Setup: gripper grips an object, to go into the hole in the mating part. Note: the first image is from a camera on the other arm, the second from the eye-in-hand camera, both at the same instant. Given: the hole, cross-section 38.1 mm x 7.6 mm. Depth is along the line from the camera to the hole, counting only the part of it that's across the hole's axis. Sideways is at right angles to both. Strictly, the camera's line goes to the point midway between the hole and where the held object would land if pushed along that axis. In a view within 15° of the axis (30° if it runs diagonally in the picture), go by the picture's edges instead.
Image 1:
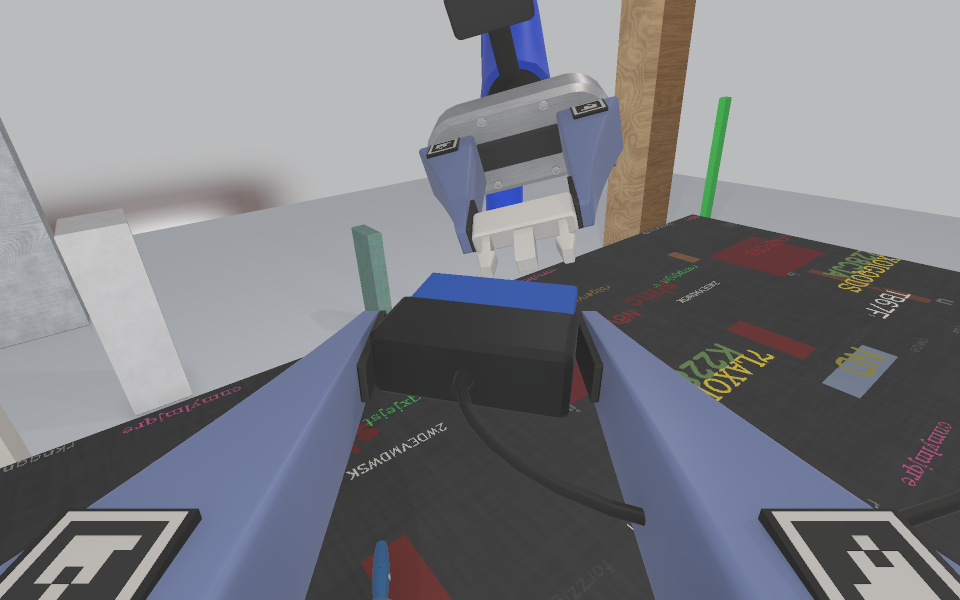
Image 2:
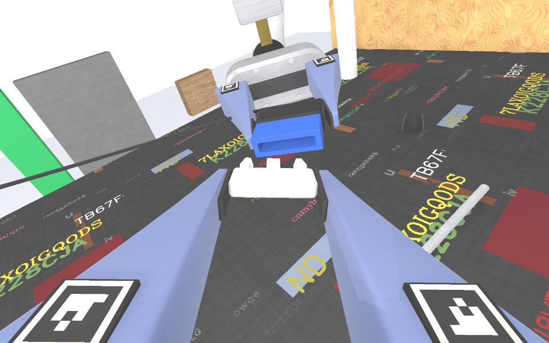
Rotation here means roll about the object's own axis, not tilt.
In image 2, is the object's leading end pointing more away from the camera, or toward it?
away
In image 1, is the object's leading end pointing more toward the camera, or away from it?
toward
